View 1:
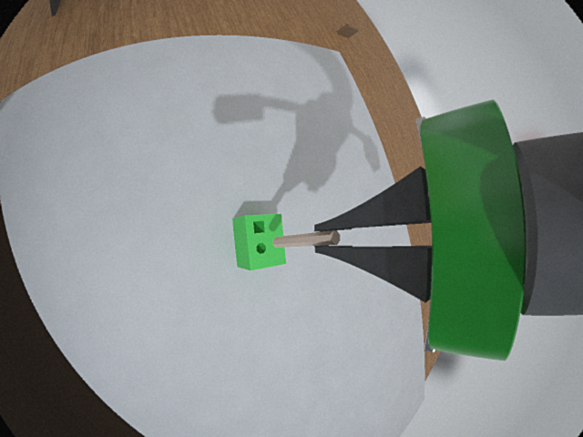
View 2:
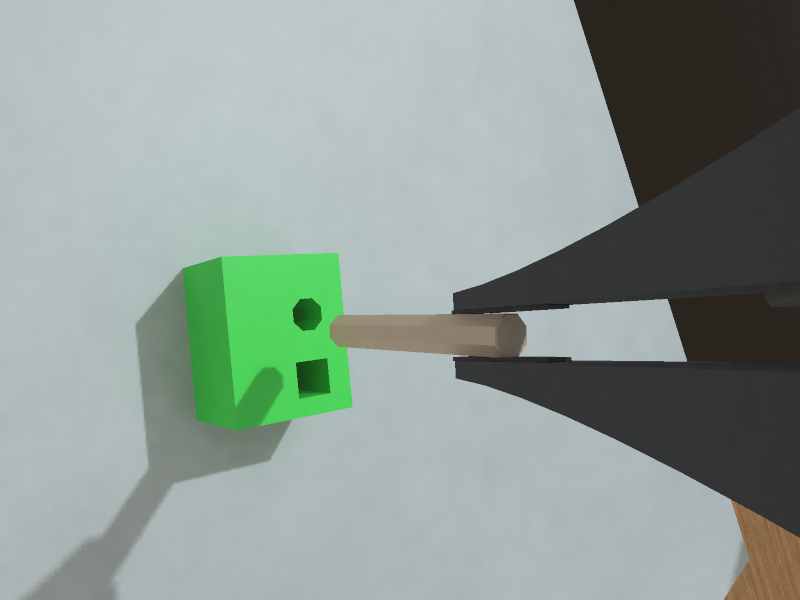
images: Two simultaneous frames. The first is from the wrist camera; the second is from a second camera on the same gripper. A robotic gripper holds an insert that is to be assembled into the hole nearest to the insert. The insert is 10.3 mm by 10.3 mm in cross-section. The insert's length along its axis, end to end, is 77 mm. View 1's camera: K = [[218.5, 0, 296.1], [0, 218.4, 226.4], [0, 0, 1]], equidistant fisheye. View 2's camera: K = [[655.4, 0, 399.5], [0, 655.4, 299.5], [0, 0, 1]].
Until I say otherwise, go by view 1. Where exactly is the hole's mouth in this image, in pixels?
(261, 248)
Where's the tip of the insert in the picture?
(277, 242)
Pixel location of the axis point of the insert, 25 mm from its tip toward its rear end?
(292, 241)
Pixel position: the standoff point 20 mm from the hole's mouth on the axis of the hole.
(270, 248)
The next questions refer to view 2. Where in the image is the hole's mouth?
(307, 314)
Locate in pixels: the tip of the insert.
(342, 330)
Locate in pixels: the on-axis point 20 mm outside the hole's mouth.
(335, 311)
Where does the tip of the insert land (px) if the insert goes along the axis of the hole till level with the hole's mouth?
(300, 332)
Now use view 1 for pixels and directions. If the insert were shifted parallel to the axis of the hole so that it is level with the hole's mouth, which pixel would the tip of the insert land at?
(263, 242)
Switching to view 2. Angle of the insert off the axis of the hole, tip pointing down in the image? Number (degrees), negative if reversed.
-2
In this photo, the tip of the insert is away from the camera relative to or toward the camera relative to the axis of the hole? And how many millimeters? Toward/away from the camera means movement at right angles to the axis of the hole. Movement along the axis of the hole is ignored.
Toward, 3 mm
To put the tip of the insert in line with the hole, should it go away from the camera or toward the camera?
Away
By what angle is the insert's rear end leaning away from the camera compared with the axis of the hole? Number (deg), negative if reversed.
-1
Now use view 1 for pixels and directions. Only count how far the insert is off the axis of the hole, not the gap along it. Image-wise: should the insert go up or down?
Down
